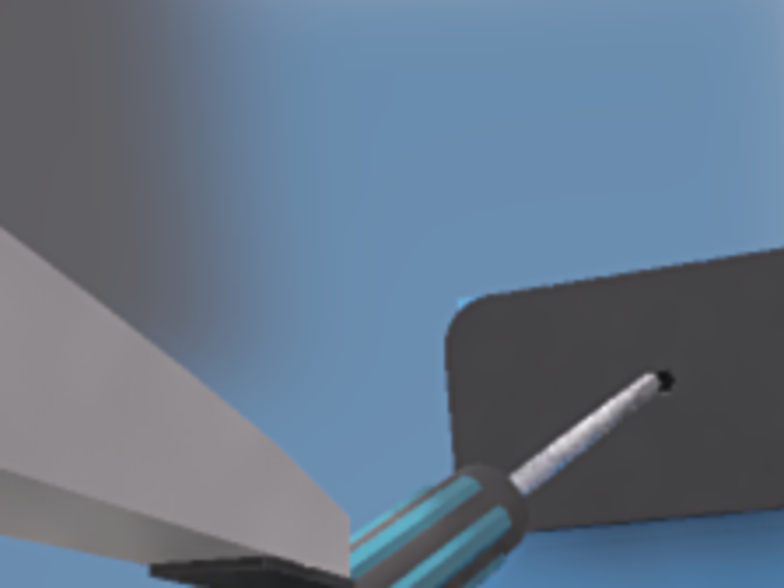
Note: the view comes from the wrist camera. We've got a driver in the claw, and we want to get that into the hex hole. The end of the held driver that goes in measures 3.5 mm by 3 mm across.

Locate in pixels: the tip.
[651, 384]
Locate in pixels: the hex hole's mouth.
[663, 382]
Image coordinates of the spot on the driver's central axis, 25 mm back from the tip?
[600, 423]
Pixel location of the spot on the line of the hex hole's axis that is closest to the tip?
[645, 377]
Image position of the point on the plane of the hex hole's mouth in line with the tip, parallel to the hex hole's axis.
[669, 388]
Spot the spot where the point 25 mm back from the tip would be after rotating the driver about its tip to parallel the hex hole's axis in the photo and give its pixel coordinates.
[593, 368]
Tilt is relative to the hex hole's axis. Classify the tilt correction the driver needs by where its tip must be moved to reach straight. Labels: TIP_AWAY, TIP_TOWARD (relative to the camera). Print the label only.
TIP_TOWARD
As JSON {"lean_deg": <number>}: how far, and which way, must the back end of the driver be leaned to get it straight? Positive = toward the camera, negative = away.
{"lean_deg": -7}
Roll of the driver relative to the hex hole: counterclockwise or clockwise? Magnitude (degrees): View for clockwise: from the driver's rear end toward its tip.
Can't tell exactly from this view: probably between 14 degrees clockwise and 31 degrees counterclockwise. I'd look again from closer, or from another side.
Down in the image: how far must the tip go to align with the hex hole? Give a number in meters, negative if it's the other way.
-0.0009
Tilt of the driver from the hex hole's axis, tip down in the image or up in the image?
up
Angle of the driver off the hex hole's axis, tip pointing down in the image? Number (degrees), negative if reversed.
-18
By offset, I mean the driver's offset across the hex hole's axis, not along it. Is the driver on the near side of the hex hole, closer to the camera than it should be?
Yes
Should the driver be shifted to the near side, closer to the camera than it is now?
No
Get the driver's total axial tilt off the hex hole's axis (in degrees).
19
